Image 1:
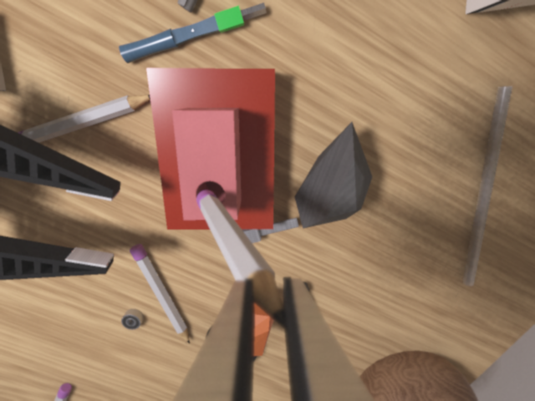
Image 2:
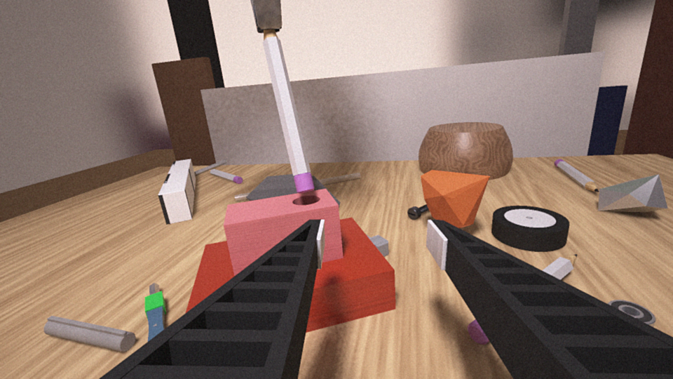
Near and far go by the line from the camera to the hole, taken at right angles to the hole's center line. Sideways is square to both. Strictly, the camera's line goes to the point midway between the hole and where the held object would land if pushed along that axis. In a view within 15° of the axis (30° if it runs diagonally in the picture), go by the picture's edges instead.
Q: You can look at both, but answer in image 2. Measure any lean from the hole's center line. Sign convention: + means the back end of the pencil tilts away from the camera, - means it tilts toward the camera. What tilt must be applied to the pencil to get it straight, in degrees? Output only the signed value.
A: -19
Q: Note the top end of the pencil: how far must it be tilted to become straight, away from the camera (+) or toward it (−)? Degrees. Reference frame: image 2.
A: -19°
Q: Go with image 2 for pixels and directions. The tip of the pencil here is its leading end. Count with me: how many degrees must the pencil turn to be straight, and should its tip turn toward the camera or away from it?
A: 19 degrees, away from the camera.
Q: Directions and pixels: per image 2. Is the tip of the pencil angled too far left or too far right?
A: Too far right
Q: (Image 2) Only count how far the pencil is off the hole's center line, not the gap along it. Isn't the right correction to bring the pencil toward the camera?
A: No
